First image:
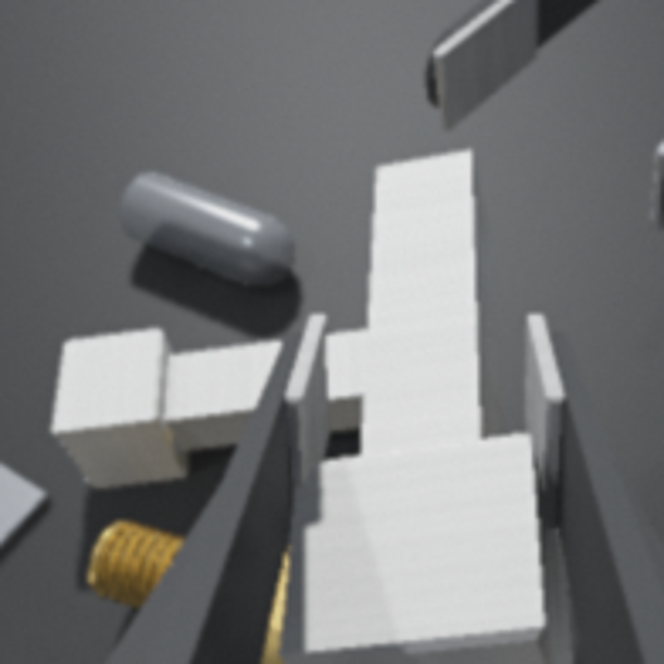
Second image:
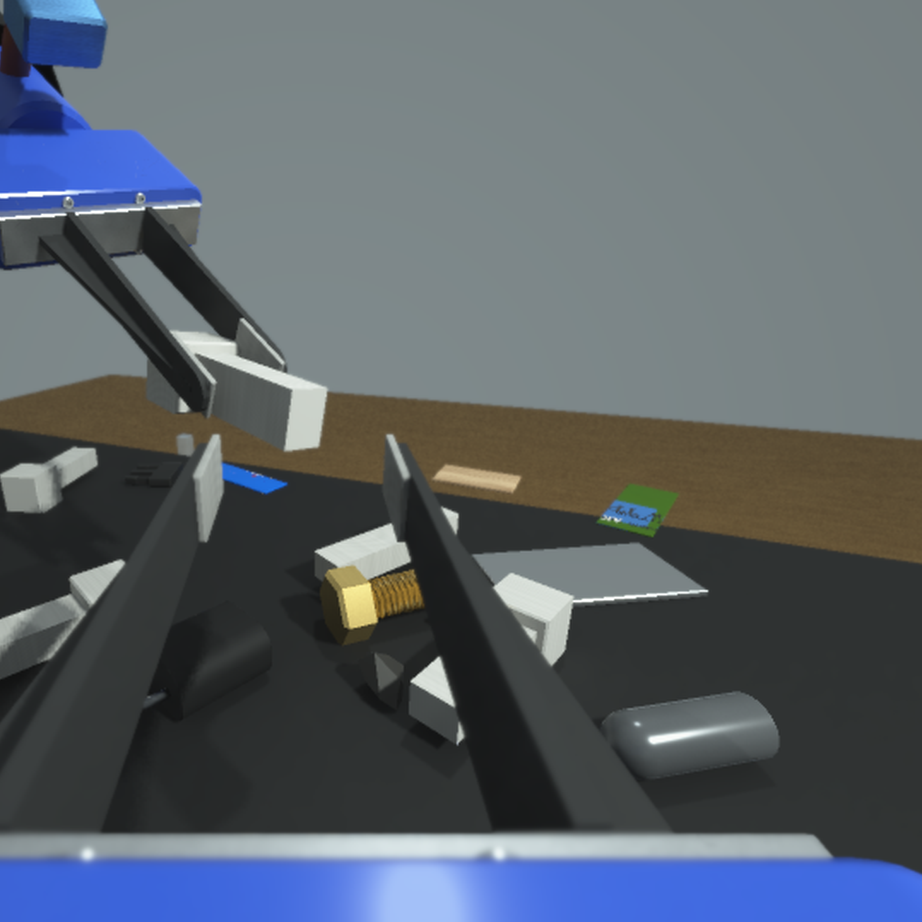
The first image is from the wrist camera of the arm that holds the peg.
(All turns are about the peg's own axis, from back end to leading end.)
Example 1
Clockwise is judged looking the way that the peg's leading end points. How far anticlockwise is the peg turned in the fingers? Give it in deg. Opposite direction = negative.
13
